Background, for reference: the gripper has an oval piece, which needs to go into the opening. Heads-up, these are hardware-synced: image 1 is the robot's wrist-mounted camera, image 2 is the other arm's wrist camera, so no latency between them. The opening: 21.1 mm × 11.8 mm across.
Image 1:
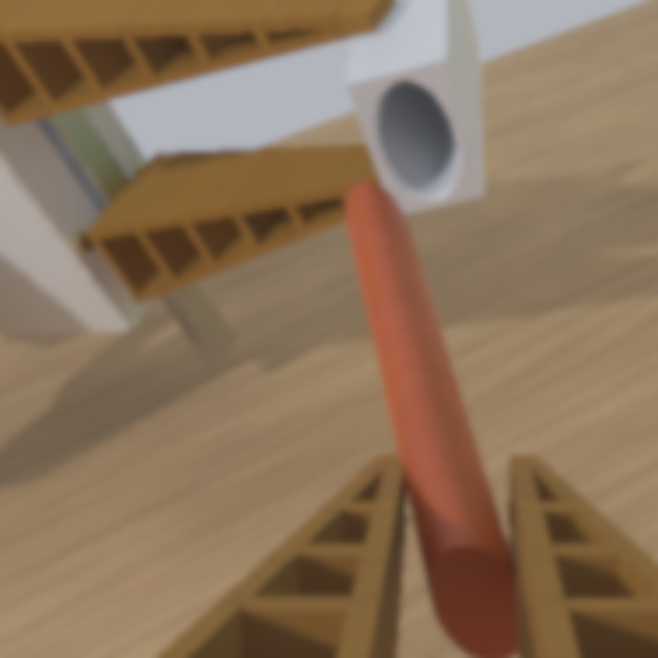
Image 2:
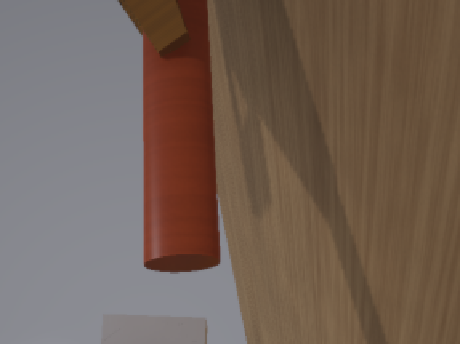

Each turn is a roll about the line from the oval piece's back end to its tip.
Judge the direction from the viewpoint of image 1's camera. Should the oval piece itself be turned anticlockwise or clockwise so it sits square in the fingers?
clockwise
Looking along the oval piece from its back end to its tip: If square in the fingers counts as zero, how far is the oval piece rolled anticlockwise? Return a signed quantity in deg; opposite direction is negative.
17
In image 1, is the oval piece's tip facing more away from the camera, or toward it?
away
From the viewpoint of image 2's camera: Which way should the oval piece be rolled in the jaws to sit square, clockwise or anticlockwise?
anticlockwise
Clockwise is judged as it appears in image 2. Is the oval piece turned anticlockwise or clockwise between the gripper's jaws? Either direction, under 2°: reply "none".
clockwise
